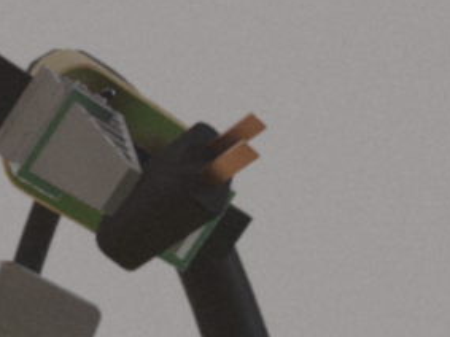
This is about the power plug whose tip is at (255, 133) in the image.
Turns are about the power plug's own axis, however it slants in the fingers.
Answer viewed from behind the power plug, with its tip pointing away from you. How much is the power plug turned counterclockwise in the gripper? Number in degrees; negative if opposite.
10
